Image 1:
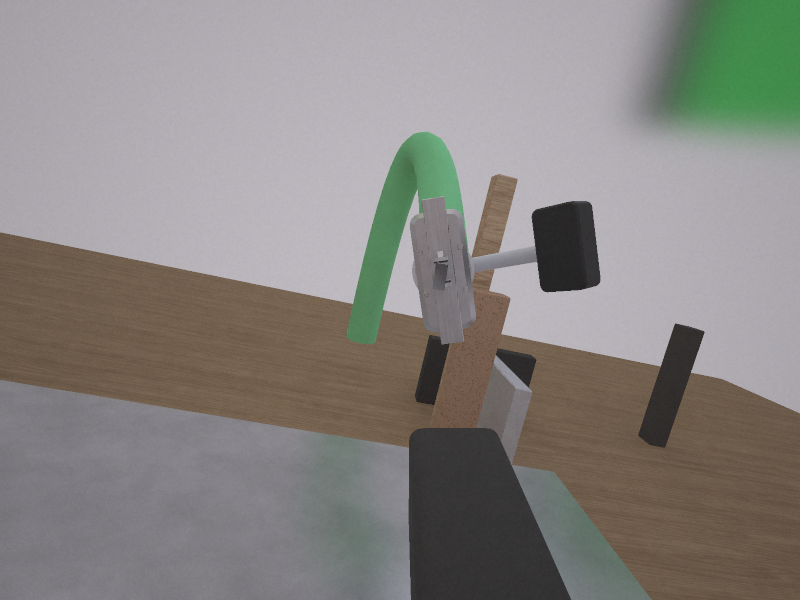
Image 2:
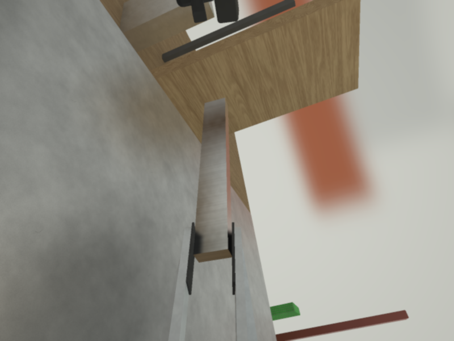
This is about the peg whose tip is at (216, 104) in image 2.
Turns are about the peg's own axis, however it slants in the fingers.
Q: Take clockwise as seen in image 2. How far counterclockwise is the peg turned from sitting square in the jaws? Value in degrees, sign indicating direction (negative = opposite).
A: +16.2
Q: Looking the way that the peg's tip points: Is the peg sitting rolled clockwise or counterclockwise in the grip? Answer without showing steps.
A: Counterclockwise
